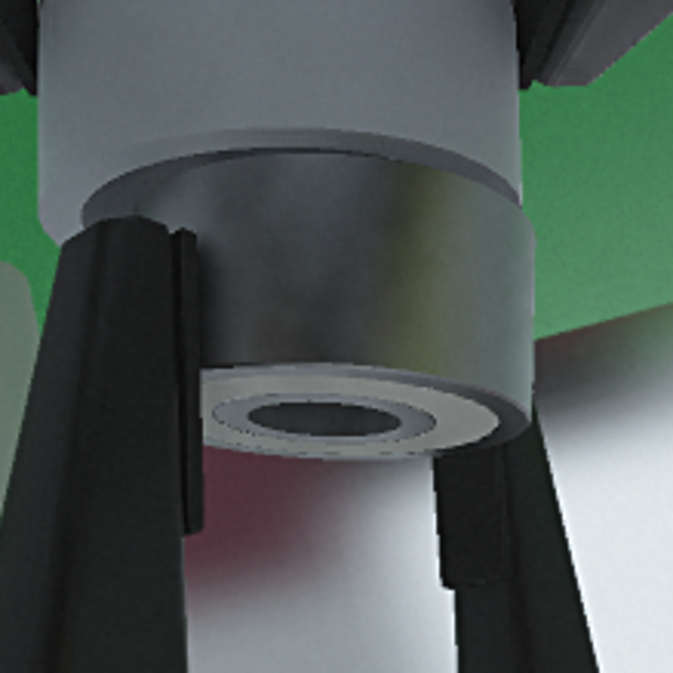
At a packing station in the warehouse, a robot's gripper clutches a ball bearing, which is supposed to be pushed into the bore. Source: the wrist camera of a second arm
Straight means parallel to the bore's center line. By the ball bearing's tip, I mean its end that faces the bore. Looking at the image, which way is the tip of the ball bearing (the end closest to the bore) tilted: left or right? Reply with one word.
right
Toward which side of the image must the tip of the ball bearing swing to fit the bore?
Left
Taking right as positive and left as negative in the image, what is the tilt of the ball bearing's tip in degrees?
4°
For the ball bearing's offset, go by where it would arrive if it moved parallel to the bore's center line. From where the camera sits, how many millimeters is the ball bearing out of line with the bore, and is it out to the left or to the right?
5.5 mm, to the right
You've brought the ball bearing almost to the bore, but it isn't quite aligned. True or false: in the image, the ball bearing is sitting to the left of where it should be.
False
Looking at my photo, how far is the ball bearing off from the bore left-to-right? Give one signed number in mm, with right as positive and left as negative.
+5.5 mm
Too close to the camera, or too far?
Too close.
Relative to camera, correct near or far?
Far
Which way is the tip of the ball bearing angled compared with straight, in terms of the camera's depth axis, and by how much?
Away from the camera, 2°
